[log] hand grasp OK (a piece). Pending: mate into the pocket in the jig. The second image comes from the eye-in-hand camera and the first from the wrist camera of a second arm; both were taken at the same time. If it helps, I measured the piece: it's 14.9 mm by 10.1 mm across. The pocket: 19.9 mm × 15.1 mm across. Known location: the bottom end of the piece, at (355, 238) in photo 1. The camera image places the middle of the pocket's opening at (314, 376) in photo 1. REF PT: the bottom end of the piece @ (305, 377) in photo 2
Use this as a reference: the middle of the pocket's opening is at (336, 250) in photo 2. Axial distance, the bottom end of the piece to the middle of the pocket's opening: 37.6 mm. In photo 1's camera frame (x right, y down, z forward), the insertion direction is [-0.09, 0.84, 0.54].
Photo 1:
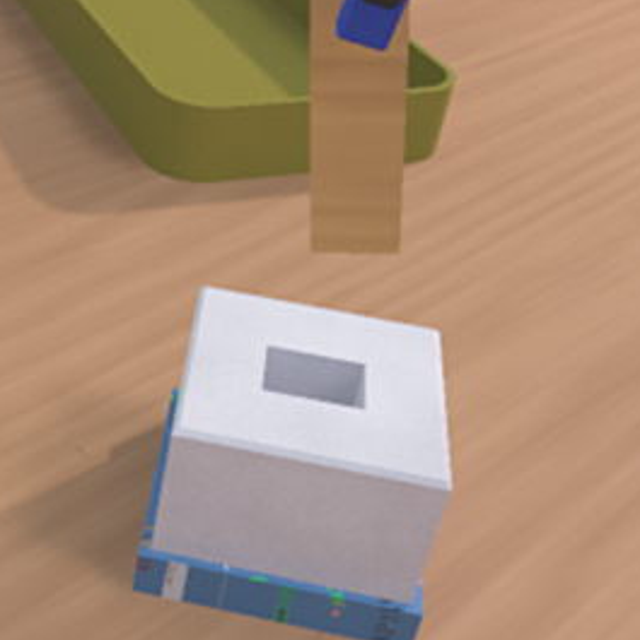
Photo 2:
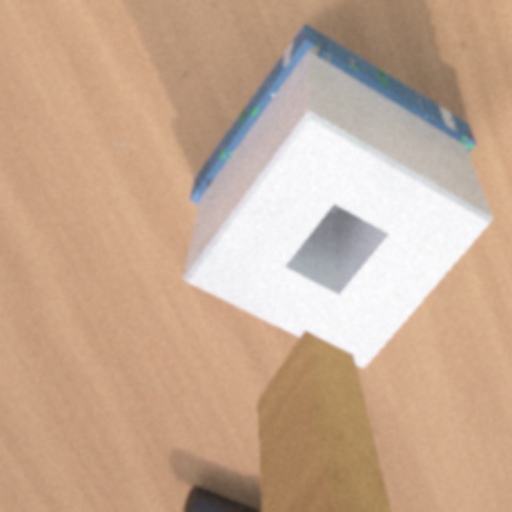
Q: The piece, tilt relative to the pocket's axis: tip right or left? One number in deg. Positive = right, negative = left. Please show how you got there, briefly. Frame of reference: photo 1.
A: Tip at (355, 238)
30 mm back along its center line: (358, 82)
If it were straight, that would be at (394, 83)
The difference has a component of 35.8 px left
At about 6.27 px/mm, that's 35.8 / 6.27 = 5.7 mm
Its rear end leans asin(5.7 / 30) = 11° that way, so its tip points right
=> 11
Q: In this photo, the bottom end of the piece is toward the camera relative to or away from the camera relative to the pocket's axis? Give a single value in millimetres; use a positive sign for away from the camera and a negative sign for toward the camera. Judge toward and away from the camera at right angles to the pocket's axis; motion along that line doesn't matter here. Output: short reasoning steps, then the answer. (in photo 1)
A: Photo 1: tip at (355, 238), pocket at (314, 376)
Photo 2: tip at (305, 377), pocket at (336, 250)
Let g be the gap along the axis, d the offset away from photo 1's camera, and s the offset to the right in photo 1
s ≈ 0.9 mm
In photo 1 it looks 25.3 mm out along the axis: 0.81 g + 0.59 d = 25.3
In photo 2 it looks -6.7 mm across the axis (right is positive): 0.72 d - 0.7 s = -6.7
Solving: g = 37.4 mm, d = -8.4 mm
=> -8.4
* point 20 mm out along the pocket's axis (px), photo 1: (336, 293)
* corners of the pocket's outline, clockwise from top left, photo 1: (266, 344), (366, 363), (365, 410), (261, 390)
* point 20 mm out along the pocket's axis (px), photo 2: (341, 319)
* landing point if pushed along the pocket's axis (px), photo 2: (305, 233)
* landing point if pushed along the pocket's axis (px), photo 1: (312, 403)
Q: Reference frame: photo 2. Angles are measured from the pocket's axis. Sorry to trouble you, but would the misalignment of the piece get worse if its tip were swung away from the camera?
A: Yes
